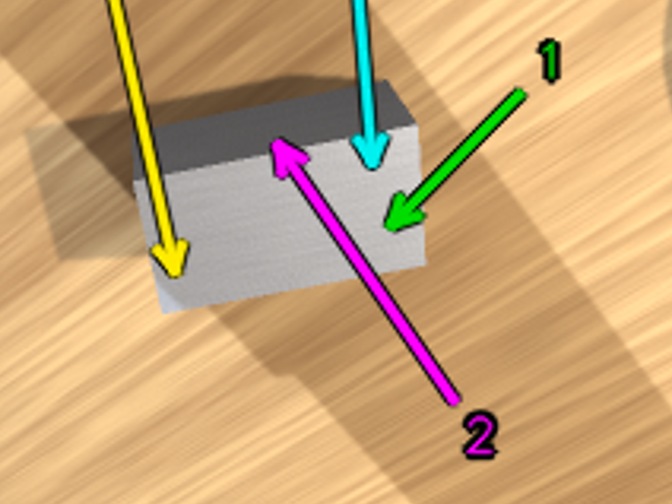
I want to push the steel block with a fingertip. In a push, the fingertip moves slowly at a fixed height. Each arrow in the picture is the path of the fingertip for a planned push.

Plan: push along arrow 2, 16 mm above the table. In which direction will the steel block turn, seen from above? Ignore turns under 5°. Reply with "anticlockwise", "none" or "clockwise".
anticlockwise
